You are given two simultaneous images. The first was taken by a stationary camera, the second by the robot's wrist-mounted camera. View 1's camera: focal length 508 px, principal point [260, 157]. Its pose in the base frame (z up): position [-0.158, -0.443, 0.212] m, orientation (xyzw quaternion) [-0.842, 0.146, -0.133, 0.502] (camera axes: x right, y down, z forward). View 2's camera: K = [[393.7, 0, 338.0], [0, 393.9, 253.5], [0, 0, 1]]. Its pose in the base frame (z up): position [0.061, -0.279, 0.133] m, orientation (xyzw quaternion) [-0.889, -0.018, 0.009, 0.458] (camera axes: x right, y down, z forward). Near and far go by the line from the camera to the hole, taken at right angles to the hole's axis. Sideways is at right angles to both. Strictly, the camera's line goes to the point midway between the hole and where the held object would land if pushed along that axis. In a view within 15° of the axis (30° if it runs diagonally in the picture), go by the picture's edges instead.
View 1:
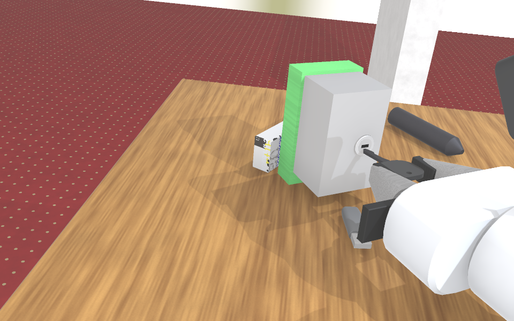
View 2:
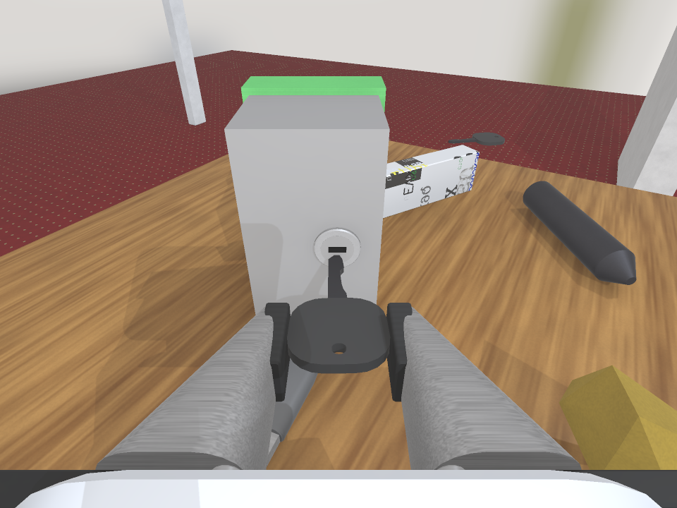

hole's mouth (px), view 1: [365, 146]
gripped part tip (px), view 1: [364, 150]
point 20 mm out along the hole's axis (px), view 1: [381, 158]
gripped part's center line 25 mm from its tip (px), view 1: [385, 162]
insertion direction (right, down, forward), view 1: [-0.42, -0.45, 0.79]
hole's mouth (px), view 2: [337, 249]
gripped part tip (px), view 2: [336, 257]
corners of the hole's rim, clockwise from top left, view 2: [328, 246], [346, 246], [346, 252], [328, 252]
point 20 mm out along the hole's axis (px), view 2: [337, 285]
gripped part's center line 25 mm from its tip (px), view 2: [337, 297]
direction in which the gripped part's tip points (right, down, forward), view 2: [-0.01, -0.49, 0.87]
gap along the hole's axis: 0.3 mm
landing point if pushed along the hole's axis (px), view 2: [336, 256]
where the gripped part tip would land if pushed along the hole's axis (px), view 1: [364, 149]
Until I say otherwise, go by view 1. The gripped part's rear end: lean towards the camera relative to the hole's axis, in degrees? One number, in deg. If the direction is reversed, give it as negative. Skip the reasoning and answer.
2.8
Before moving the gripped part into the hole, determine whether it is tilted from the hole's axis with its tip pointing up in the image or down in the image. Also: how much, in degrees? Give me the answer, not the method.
5.2 degrees down
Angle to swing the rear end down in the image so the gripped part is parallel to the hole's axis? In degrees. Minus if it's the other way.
5.2
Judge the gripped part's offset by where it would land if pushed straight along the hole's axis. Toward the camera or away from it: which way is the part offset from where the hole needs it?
Away
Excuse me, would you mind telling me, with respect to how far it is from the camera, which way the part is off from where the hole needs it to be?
Too far from the camera
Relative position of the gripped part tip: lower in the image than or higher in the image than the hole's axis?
lower
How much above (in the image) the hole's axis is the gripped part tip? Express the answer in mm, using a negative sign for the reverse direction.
-2.7
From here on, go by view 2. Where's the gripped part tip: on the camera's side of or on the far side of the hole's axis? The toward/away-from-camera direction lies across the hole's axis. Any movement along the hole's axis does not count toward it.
far side
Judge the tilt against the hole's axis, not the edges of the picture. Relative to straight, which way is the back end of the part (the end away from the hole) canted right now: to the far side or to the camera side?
Camera side
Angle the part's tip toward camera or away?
toward
